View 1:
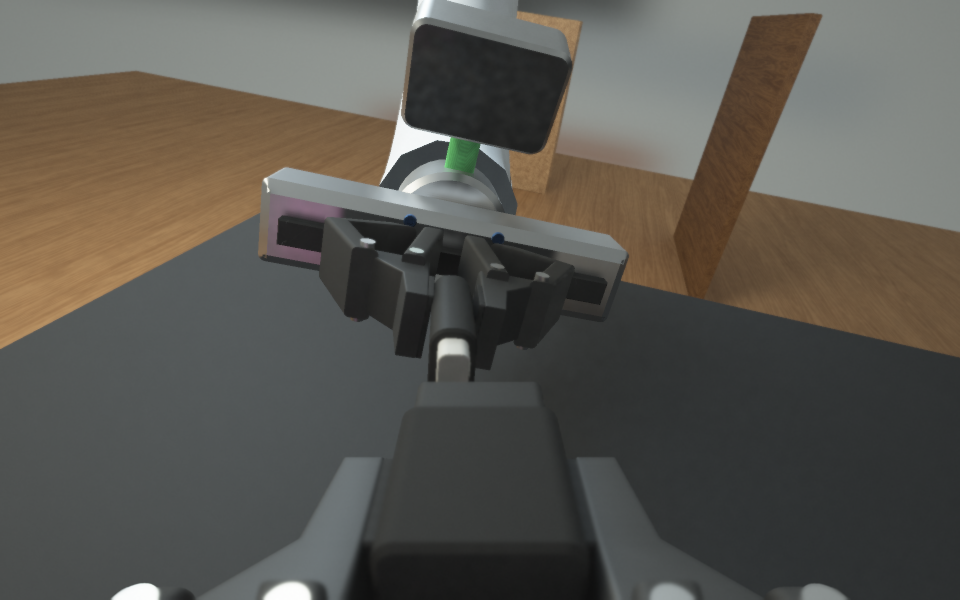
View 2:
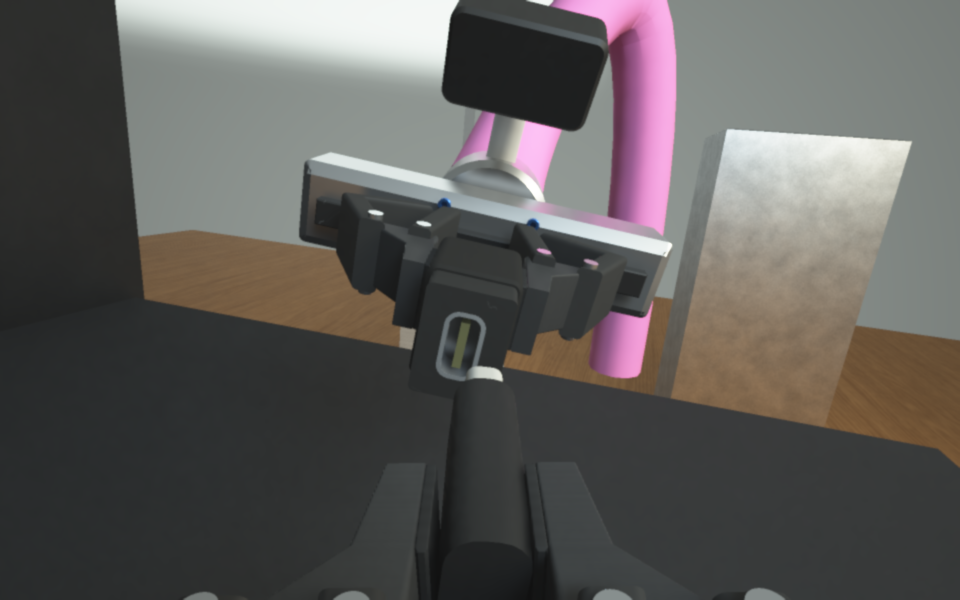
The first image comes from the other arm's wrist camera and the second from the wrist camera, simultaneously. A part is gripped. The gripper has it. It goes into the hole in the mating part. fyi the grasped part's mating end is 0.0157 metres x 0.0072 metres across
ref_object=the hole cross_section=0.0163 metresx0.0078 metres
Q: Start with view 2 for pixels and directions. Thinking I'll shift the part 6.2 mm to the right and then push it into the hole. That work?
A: No. That move goes the wrong way. Tilt the part's back end 4 degrees to the left, pivoting on its tip. Roll it 5 degrees clockwise, as seen from its back end. Shift the part 6.2 mm to the left. Then guide it straight in.
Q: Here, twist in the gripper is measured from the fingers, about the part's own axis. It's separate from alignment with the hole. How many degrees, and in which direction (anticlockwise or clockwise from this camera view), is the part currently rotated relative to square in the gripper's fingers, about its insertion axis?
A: 8°, clockwise
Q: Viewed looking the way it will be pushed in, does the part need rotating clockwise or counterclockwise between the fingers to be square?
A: counterclockwise
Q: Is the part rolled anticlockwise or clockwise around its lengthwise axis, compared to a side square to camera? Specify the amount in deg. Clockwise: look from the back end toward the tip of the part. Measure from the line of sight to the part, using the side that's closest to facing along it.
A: clockwise, 8 degrees
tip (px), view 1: [452, 384]
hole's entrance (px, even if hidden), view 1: [479, 450]
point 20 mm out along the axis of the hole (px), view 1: [479, 391]
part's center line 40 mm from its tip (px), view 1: [450, 310]
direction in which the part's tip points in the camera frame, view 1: [0.06, 0.41, -0.91]
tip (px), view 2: [480, 399]
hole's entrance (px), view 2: [460, 347]
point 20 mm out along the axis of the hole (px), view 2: [451, 392]
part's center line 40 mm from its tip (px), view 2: [481, 571]
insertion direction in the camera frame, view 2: [0.06, -0.39, 0.92]
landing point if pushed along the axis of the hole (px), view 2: [485, 350]
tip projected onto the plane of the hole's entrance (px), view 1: [446, 447]
